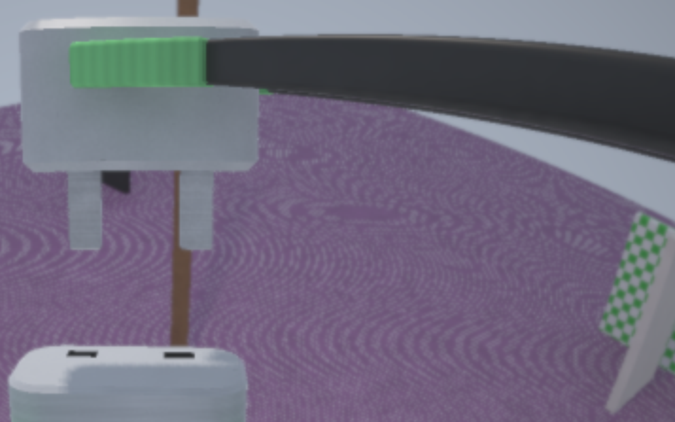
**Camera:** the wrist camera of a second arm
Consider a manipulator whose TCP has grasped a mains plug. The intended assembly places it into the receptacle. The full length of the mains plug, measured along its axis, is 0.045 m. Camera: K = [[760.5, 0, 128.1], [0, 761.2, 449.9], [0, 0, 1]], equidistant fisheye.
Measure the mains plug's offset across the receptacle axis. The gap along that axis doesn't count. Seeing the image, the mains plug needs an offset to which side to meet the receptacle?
The left
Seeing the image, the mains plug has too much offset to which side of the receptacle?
The right
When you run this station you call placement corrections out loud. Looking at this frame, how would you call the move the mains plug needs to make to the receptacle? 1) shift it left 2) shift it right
1
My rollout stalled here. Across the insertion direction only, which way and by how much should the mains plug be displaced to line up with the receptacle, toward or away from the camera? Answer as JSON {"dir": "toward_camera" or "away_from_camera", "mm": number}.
{"dir": "away_from_camera", "mm": 12.0}
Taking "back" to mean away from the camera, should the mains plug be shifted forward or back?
back
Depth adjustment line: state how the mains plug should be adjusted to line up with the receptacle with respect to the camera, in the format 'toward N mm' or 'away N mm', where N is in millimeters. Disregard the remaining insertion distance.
away 12.0 mm
